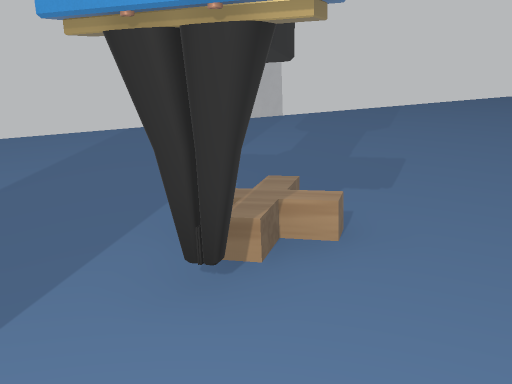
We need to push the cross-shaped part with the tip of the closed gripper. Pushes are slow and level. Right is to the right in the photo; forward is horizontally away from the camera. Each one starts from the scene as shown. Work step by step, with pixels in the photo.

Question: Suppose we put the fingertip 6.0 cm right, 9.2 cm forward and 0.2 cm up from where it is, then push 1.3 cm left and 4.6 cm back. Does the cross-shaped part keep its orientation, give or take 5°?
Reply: Center of mass: [265, 212]
Path: [325, 194] to [310, 218]
Looking along the push, its line passes 2.6 cm left of the center of mass.
Pushing on the left turns it clockwise.
Answer: No.

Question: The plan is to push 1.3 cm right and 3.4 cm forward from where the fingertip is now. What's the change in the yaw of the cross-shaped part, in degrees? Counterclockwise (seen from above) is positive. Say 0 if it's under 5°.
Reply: Center of mass: [265, 212]
Path: [204, 261] to [240, 232]
Looking along the push, its line passes 0.1 cm left of the center of mass.
That leaves almost no lever to turn it.
Answer: 0

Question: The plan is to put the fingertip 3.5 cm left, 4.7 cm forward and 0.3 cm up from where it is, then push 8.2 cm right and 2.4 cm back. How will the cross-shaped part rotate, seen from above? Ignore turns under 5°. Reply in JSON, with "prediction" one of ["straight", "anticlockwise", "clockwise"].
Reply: Center of mass: [265, 212]
Path: [142, 221] to [314, 230]
Looking along the push, its line passes 3.3 cm right of the center of mass.
Pushing on the right turns it counterclockwise.
Answer: {"prediction": "anticlockwise"}

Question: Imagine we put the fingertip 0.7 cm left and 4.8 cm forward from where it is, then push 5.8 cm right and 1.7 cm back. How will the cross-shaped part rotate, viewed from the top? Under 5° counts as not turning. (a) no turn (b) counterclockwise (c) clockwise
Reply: Center of mass: [265, 212]
Path: [200, 225] to [322, 231]
Looking along the push, its line passes 2.4 cm right of the center of mass.
Pushing on the right turns it counterclockwise.
Answer: b

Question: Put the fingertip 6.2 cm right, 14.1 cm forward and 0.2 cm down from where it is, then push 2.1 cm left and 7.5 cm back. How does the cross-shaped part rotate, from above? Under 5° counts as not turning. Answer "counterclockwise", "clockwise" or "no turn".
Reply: Center of mass: [265, 212]
Path: [318, 182] to [294, 215]
Looking along the push, its line passes 1.4 cm left of the center of mass.
Pushing on the left turns it clockwise.
Answer: clockwise
